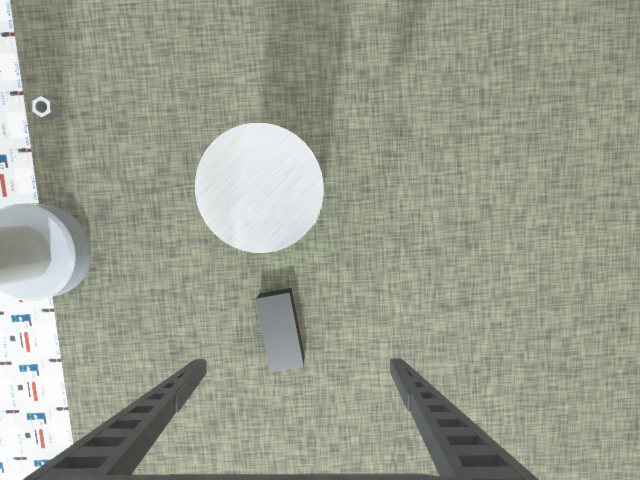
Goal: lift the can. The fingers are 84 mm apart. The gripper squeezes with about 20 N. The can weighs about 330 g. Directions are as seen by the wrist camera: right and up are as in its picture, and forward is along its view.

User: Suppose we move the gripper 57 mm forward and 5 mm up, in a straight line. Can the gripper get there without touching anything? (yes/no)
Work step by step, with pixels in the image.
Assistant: Path of the gripper's tip: [298, 365] to [305, 319]
Height above the table: 143 mm to 86 mm
Nothing is in the way.
Answer: yes

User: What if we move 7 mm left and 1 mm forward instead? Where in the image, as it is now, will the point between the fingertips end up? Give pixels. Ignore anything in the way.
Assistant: [282, 363]

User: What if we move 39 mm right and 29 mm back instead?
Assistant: [403, 404]

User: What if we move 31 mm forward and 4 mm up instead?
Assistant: [301, 333]

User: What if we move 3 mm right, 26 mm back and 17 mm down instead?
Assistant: [299, 447]

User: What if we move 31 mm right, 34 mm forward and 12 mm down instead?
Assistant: [355, 359]

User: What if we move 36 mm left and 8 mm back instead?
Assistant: [212, 375]

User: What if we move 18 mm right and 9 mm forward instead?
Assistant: [336, 357]

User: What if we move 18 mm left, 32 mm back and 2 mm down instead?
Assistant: [239, 417]
